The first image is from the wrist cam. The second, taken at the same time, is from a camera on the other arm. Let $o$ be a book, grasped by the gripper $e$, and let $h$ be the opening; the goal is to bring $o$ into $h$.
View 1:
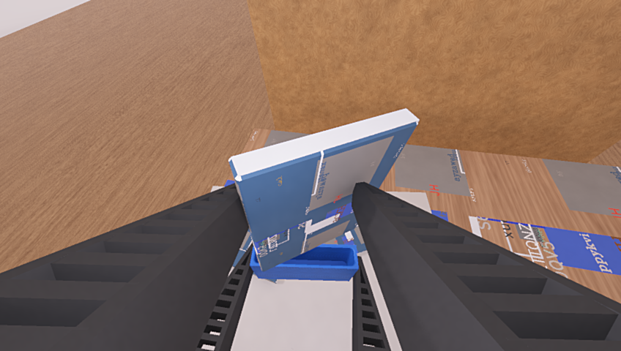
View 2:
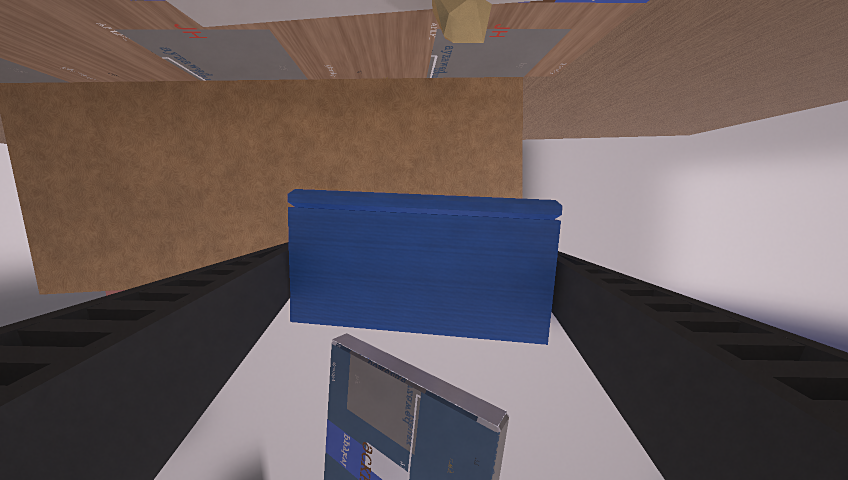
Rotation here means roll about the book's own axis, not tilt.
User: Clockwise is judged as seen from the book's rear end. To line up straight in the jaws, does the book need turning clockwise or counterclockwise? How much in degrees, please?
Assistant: clockwise, 28°
